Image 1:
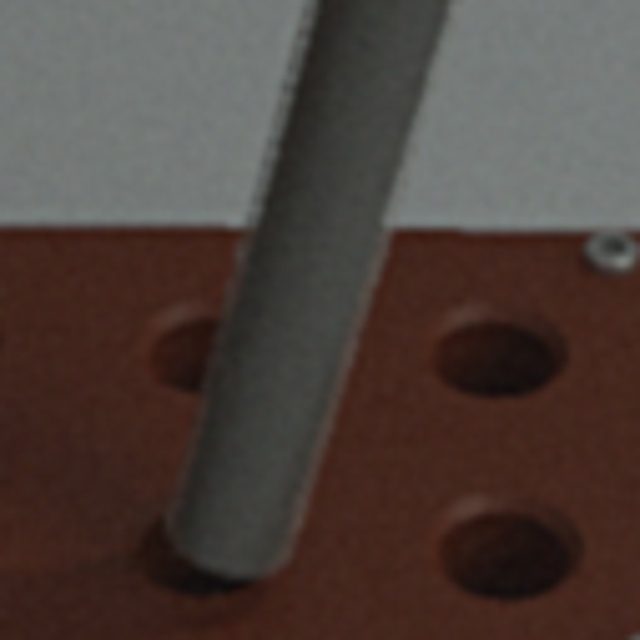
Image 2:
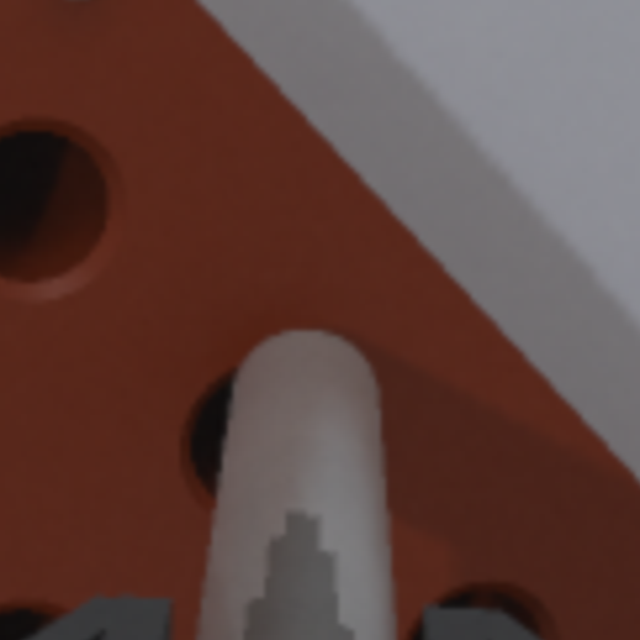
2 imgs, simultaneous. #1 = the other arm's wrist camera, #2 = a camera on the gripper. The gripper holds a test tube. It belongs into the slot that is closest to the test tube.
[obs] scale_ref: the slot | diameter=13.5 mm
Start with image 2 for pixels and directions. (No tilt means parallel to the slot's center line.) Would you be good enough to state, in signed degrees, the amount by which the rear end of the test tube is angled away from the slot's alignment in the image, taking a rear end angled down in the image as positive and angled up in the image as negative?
-3°

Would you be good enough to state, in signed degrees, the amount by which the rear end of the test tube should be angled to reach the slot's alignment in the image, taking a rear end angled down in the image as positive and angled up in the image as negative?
+3°

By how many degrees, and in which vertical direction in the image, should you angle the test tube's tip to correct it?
3° up

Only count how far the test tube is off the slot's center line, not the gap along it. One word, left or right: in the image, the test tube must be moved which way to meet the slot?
left

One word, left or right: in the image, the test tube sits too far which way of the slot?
right

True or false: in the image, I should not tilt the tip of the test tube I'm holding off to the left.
False

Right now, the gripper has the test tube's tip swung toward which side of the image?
Right

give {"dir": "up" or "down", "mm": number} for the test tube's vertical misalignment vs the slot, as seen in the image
{"dir": "up", "mm": 5.4}

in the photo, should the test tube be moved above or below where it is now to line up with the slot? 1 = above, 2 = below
2
